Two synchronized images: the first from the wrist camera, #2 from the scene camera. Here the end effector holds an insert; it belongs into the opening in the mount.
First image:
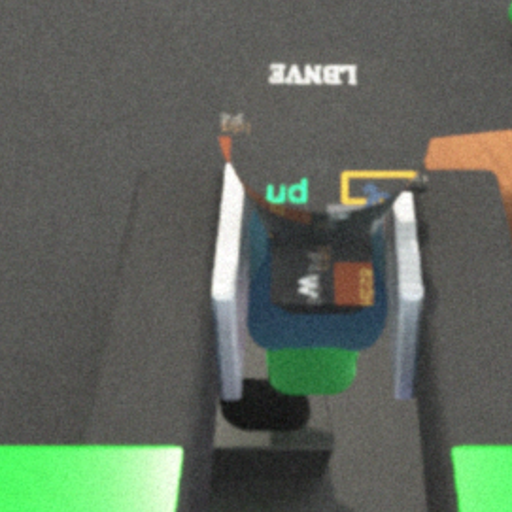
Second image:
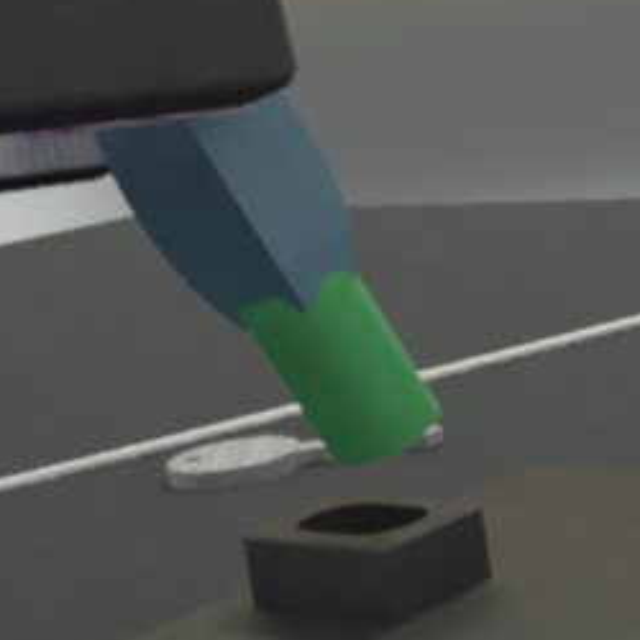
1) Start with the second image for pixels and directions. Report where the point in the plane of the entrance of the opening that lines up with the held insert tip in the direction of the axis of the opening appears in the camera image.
(401, 521)

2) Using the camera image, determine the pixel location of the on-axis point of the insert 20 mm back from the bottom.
(295, 291)

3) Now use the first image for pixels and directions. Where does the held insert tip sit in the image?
(311, 367)

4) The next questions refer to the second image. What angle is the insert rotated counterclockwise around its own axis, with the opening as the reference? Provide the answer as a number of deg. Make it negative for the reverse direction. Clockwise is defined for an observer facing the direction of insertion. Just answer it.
-7.0

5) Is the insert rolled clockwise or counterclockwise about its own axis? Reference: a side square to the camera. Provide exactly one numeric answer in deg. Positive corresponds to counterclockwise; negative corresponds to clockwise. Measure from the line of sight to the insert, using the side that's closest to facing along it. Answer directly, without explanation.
+32.4

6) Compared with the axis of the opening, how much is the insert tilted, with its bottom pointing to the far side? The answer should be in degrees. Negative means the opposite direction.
+3.4

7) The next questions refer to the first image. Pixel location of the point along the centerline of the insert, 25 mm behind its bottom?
(314, 308)

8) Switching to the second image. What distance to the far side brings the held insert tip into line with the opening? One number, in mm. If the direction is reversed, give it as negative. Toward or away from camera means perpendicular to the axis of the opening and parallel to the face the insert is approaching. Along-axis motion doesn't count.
+4.1

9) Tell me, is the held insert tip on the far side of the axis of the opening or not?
No

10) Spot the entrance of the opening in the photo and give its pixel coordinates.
(362, 518)

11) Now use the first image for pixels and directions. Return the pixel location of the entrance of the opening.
(265, 404)

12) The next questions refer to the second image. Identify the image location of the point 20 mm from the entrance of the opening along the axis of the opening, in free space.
(337, 349)

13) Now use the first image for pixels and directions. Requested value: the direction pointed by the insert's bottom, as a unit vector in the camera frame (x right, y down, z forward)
[-0.03, 0.50, 0.87]

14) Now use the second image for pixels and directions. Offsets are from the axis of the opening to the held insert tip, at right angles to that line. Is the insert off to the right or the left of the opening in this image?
The right

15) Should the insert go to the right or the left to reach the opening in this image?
The left

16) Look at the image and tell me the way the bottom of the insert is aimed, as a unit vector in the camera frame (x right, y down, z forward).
[0.49, 0.84, 0.24]

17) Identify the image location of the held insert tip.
(389, 438)

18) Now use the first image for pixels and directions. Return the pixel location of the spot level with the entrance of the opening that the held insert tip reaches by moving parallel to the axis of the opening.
(298, 403)

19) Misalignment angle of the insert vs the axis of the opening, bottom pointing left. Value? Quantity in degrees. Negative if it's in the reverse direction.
-5.8

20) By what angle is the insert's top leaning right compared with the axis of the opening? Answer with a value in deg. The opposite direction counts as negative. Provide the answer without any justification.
-5.8
